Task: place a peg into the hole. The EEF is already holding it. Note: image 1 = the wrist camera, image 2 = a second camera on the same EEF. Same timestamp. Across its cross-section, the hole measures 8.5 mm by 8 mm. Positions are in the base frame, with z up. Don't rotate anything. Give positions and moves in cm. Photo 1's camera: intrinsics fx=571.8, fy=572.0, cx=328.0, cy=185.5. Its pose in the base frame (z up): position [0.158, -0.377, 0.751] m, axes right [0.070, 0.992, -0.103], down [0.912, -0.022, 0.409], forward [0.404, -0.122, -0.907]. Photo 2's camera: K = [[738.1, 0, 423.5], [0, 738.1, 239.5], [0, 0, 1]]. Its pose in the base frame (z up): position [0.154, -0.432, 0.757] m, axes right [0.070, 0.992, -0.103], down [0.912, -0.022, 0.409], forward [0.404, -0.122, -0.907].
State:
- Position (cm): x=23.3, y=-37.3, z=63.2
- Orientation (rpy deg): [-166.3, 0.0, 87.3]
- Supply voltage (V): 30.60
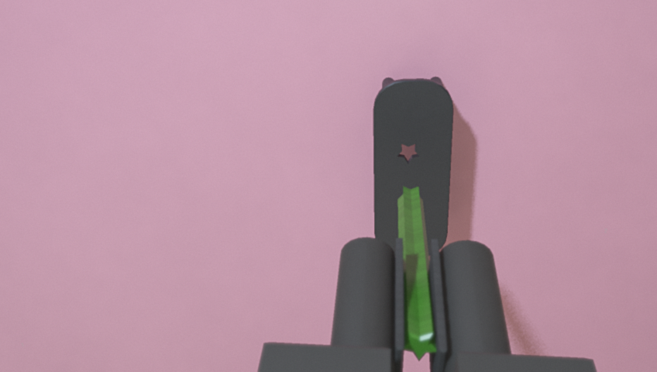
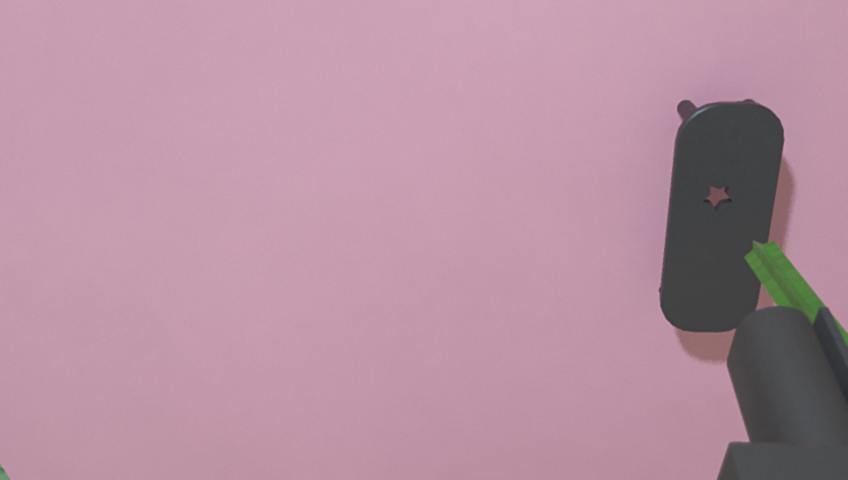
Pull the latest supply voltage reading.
30.60 V

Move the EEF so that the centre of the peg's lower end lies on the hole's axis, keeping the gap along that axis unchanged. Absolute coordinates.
x=23.4, y=-37.3, z=63.2
